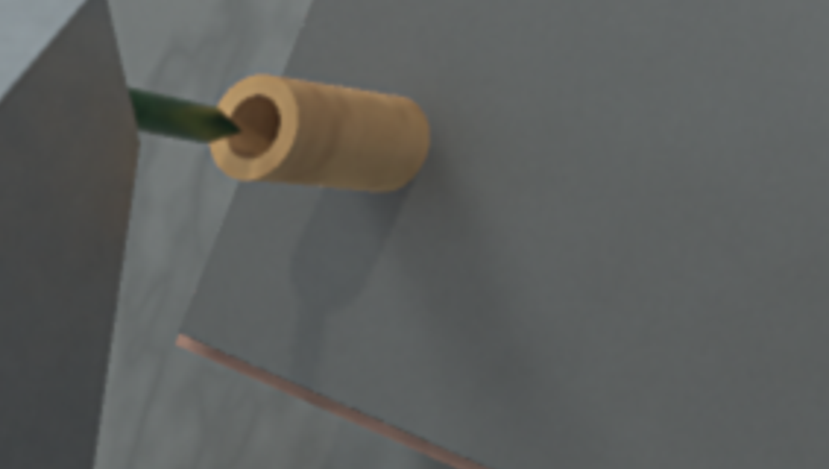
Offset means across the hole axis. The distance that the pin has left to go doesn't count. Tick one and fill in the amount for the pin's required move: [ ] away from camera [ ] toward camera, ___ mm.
Toward camera, 1 mm
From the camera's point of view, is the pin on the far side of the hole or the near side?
The far side
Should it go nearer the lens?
Yes
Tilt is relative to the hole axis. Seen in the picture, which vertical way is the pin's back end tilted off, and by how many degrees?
Up, 3°
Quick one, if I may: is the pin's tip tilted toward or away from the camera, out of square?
Away
